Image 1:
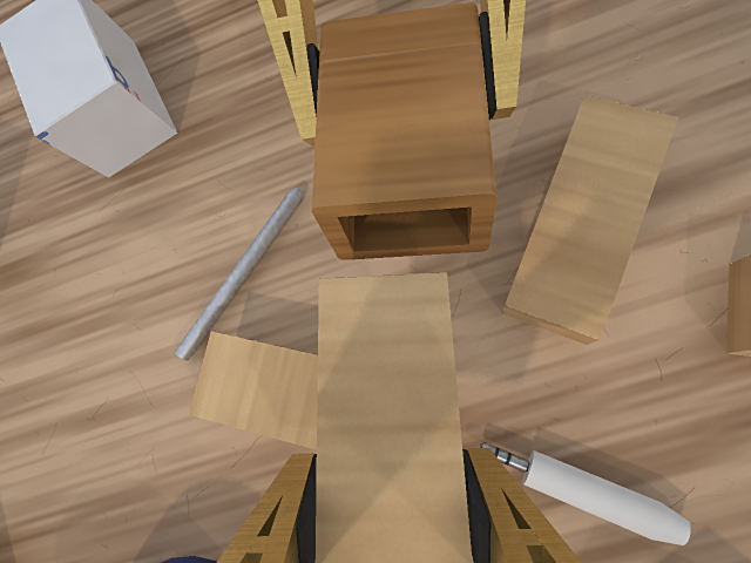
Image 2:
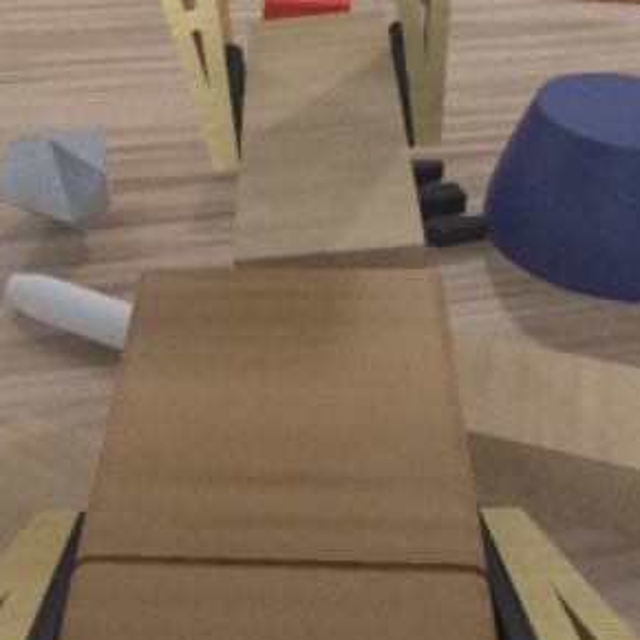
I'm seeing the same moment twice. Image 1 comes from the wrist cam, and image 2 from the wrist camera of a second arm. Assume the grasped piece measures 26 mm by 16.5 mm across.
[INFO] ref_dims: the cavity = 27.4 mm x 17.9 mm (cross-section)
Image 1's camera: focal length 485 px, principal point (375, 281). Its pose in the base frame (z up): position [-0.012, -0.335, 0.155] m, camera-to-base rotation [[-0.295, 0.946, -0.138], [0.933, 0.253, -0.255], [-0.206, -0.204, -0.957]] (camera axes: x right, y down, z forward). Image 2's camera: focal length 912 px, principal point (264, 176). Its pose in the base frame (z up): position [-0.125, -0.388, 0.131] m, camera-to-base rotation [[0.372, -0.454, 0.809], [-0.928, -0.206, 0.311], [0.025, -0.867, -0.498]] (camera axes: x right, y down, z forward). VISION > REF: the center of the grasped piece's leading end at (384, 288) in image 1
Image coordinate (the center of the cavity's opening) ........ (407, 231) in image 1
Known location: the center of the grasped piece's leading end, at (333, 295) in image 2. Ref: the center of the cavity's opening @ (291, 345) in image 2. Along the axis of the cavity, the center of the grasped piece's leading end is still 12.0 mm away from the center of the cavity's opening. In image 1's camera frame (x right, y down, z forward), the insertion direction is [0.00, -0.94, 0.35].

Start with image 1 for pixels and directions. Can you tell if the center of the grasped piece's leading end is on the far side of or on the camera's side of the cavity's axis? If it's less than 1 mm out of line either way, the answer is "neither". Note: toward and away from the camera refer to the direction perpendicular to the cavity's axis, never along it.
Far side
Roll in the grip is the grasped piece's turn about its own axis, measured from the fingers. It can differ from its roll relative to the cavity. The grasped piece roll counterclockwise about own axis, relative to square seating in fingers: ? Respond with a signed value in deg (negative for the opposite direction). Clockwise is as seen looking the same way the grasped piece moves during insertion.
2
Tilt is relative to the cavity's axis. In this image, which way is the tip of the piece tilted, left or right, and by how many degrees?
Left, 2 degrees
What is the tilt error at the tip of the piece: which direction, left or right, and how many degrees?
Left, 2°
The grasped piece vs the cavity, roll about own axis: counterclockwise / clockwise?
Clockwise
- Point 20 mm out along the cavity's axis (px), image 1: (409, 319)
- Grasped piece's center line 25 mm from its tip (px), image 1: (388, 406)
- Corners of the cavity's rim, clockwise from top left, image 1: (337, 216), (471, 206), (469, 244), (353, 251)
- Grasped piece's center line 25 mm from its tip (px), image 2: (327, 184)
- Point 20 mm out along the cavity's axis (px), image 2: (294, 240)
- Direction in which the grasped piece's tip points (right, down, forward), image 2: [-0.02, 0.62, -0.79]
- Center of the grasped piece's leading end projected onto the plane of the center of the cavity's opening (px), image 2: (334, 361)
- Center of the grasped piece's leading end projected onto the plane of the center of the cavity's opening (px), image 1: (384, 239)
